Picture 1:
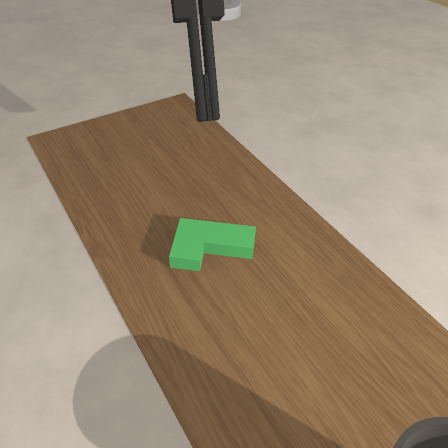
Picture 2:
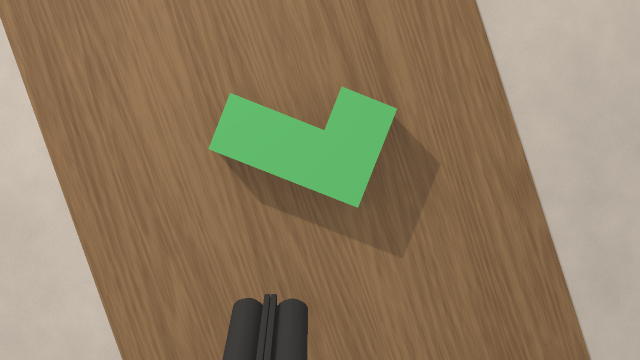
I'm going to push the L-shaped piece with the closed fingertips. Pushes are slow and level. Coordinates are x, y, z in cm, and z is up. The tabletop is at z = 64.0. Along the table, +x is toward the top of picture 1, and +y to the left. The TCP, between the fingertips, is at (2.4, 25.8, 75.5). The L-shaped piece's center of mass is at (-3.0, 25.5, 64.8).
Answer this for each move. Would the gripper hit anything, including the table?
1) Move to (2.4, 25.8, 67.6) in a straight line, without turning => No
